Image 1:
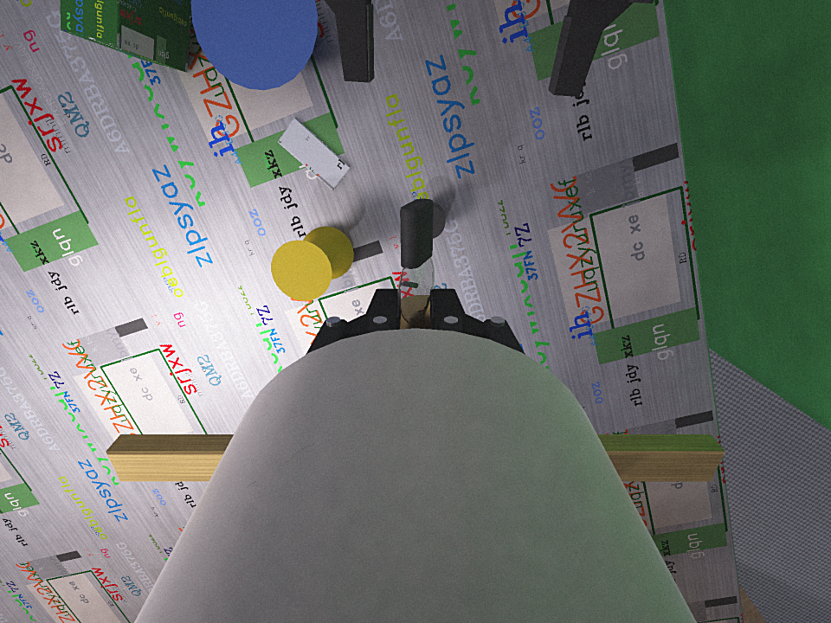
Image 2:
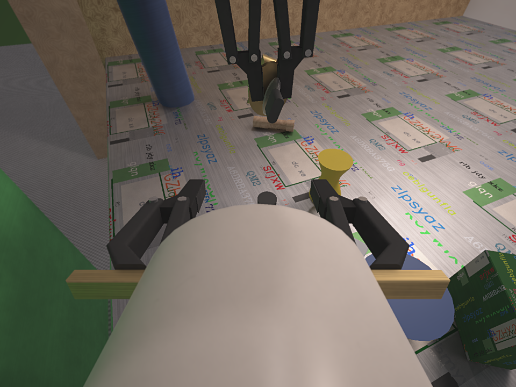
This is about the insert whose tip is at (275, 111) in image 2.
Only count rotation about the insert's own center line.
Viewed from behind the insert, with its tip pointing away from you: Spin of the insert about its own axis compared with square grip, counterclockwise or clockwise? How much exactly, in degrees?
counterclockwise, 24 deg

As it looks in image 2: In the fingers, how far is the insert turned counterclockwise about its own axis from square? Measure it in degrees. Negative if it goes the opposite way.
-24

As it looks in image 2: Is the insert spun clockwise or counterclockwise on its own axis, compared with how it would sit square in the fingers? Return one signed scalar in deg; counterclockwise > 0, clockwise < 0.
-24

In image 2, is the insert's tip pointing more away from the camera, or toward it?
toward
